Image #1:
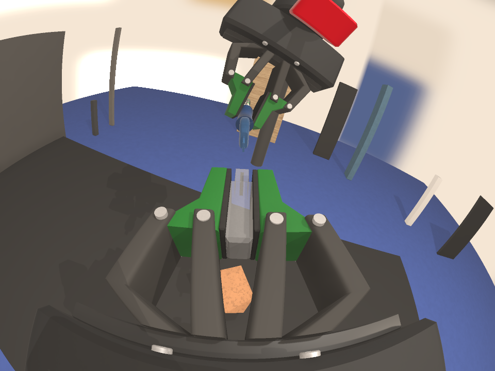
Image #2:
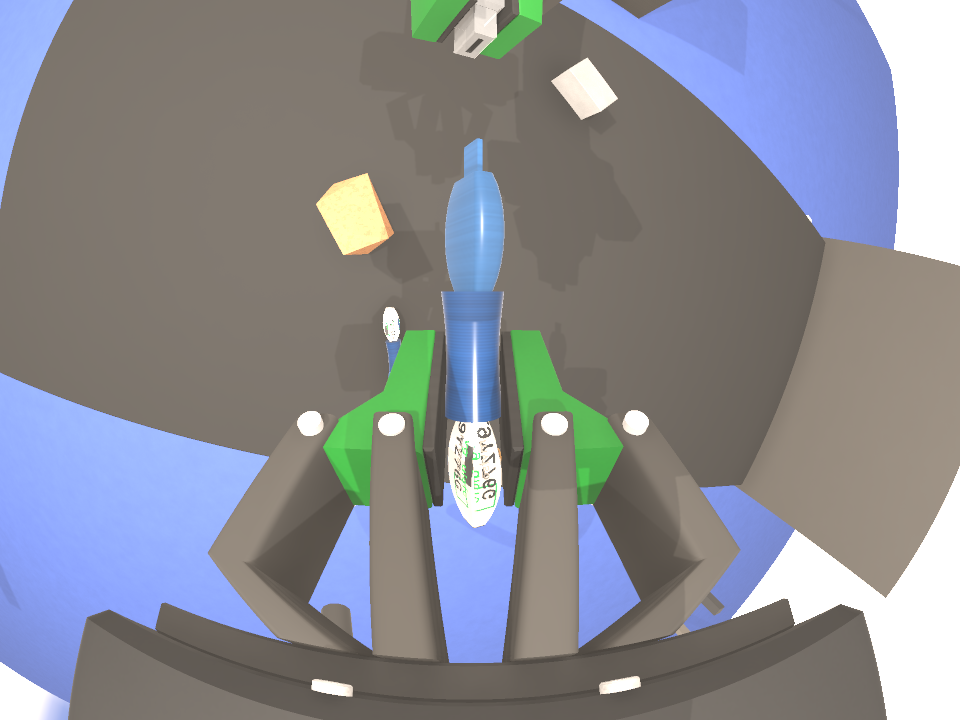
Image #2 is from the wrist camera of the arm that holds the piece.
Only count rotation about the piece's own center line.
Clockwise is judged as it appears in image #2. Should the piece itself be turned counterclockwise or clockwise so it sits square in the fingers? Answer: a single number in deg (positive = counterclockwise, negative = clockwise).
27

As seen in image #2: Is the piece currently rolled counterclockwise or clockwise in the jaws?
clockwise

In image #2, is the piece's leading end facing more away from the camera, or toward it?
away

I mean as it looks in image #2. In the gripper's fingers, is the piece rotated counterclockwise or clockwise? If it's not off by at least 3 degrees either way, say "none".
clockwise

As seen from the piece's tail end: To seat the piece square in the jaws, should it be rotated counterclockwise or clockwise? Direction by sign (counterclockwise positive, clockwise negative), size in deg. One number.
27
